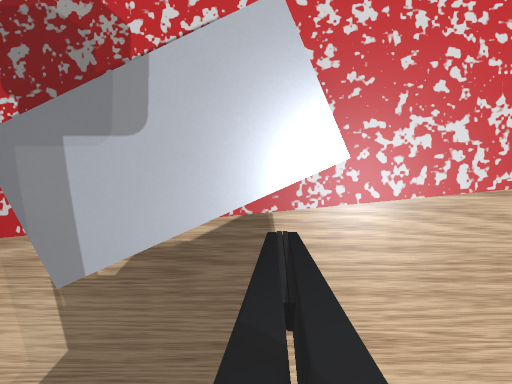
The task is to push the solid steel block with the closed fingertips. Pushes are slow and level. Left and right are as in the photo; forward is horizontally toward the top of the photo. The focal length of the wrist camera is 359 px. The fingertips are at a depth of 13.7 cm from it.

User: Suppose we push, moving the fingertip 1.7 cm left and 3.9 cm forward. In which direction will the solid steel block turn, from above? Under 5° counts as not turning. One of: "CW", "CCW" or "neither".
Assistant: CCW

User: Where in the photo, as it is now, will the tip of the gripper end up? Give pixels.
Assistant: [236, 143]

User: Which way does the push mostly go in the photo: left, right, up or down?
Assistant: up
